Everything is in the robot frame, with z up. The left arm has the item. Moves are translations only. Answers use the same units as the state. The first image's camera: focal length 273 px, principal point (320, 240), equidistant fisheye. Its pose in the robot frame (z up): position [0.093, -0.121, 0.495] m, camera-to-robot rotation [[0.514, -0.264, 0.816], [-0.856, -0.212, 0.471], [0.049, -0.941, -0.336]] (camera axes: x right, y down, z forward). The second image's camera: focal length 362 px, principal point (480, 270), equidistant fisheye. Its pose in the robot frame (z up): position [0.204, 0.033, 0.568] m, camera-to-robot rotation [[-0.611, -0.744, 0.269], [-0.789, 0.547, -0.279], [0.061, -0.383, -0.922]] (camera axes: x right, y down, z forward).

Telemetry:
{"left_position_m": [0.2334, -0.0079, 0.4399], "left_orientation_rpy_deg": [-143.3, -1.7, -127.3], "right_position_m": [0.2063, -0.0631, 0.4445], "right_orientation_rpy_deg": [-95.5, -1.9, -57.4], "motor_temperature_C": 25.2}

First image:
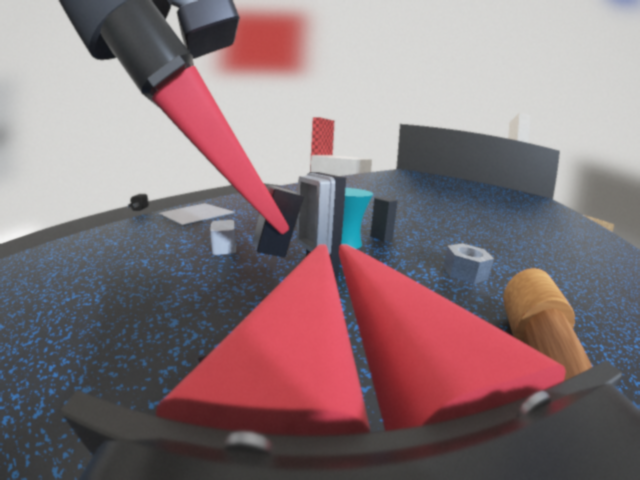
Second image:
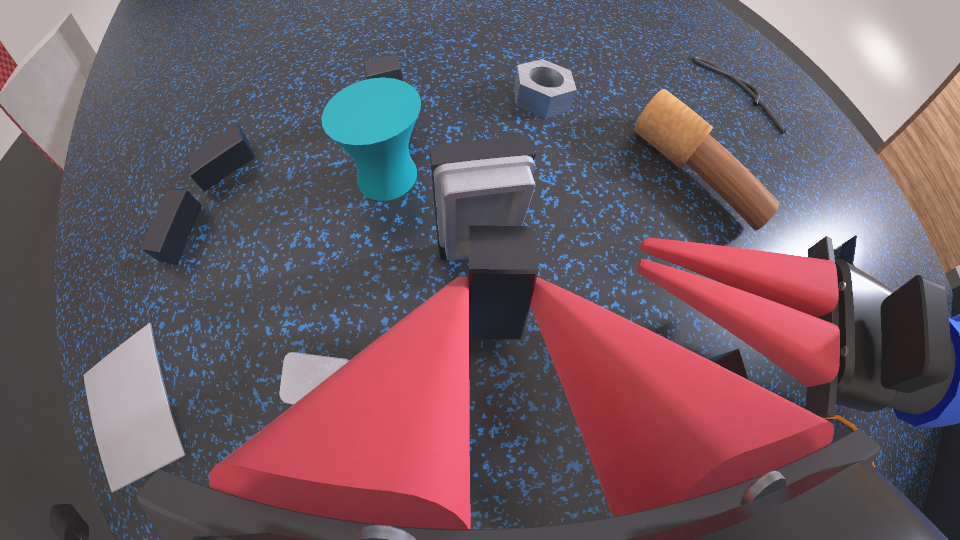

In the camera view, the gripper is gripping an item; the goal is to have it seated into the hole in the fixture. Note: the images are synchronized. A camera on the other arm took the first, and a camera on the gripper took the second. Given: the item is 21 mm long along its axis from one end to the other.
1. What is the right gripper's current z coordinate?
0.4445
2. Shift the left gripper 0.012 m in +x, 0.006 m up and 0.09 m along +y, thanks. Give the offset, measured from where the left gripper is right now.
[0.0120, 0.0900, 0.0060]
